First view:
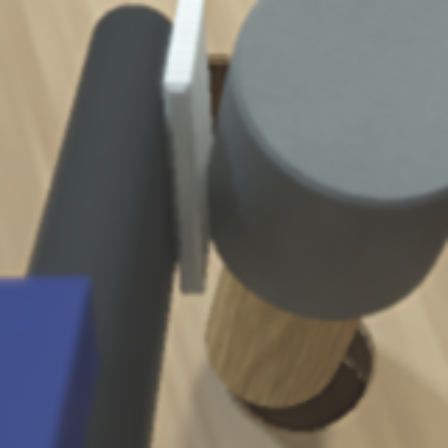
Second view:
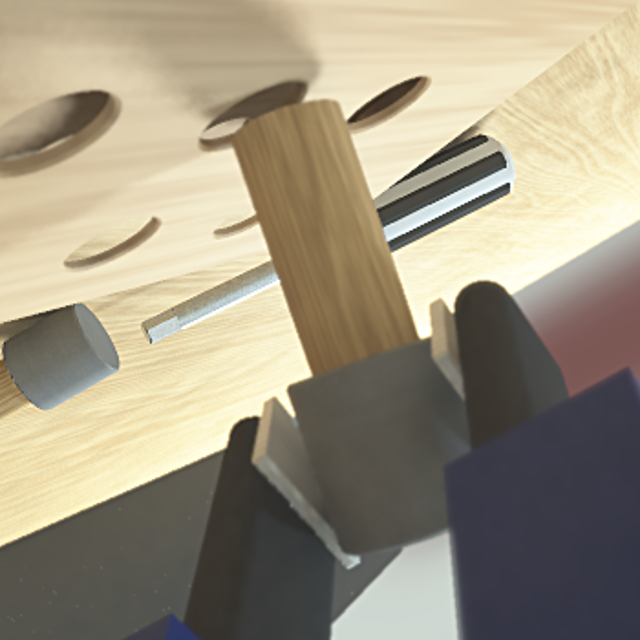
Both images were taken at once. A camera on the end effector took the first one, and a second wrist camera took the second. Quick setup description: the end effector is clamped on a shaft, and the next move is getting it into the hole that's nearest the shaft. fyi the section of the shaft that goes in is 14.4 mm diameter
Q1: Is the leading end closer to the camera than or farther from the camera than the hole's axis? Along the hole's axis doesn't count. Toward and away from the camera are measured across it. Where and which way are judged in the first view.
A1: Farther

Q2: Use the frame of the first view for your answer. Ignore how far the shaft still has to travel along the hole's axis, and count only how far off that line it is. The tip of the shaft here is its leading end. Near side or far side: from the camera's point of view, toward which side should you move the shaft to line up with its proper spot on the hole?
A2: Near side

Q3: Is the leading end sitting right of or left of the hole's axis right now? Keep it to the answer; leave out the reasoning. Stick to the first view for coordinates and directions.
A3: Left

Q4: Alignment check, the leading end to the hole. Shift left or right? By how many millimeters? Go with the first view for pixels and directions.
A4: 3 mm right

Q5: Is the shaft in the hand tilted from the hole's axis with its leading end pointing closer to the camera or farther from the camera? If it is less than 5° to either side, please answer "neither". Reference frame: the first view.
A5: neither

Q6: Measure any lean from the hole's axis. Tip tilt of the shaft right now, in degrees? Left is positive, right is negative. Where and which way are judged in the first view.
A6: +11°
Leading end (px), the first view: [273, 339]
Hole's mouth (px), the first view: [302, 361]
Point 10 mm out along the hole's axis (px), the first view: [299, 323]
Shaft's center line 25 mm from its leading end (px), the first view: [313, 235]
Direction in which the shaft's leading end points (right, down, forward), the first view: [-0.17, 0.53, 0.83]
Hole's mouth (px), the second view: [253, 117]
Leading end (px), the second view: [285, 122]
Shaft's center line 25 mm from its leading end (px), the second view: [350, 312]
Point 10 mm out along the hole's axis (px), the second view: [292, 187]
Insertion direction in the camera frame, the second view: [-0.49, -0.87, 0.04]
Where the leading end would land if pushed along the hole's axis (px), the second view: [276, 106]
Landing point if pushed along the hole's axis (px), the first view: [274, 348]

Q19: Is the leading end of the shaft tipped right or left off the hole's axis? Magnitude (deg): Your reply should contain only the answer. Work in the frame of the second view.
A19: 11° right
